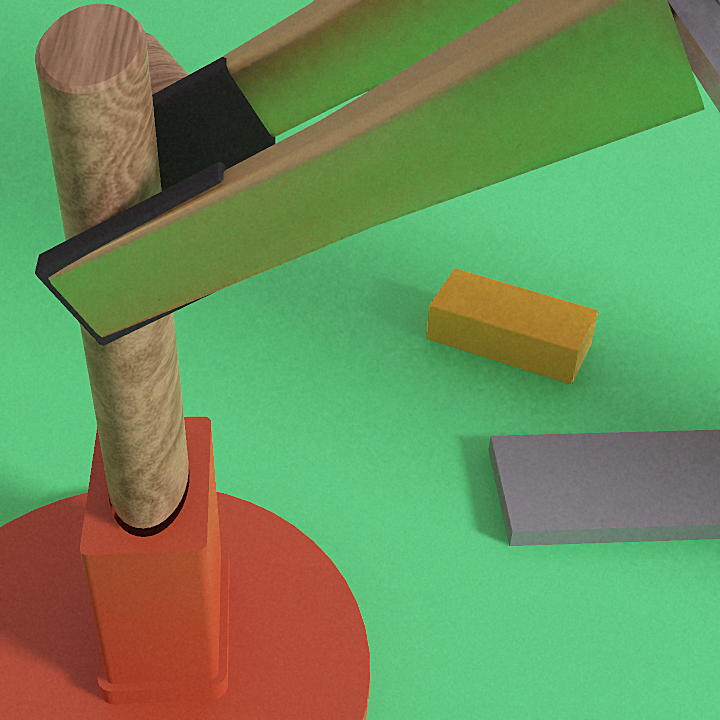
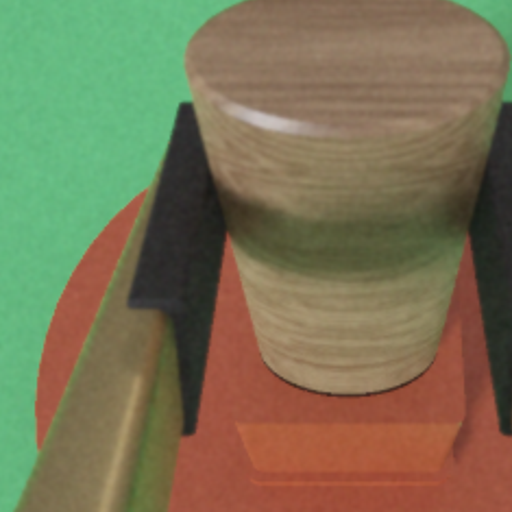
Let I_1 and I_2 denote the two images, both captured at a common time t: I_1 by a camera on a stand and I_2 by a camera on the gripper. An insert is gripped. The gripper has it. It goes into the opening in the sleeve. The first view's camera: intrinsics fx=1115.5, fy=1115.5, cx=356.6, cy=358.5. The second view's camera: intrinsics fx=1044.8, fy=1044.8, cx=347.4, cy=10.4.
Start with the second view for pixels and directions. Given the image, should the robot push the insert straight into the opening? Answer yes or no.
Yes. It's lined up and straight, so slide it straight in.
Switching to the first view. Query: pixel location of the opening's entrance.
(149, 481)
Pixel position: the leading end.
(148, 475)
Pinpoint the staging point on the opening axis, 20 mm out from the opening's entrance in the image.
(140, 416)
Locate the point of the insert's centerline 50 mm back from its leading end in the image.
(125, 298)
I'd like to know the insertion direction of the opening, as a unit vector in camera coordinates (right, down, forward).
[-0.03, 0.76, 0.65]
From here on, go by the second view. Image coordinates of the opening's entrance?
(348, 346)
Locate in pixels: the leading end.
(348, 343)
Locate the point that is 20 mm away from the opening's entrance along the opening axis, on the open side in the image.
(348, 313)
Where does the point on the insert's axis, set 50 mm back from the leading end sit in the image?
(348, 244)
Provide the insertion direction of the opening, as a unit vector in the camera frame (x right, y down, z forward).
[0.00, 0.54, 0.84]
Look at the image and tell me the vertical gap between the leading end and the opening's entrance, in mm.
1.8 mm
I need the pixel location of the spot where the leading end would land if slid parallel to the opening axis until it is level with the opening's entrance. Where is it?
(348, 346)
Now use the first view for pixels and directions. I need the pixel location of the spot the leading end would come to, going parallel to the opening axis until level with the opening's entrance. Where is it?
(149, 481)
